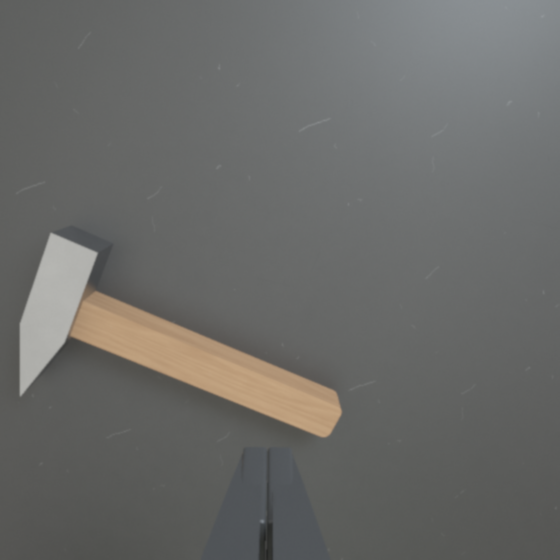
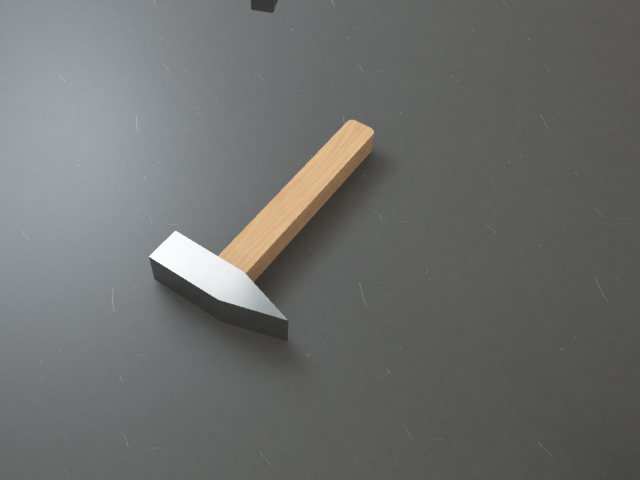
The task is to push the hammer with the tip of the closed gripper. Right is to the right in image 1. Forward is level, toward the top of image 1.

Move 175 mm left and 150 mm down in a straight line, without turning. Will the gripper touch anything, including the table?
Yes
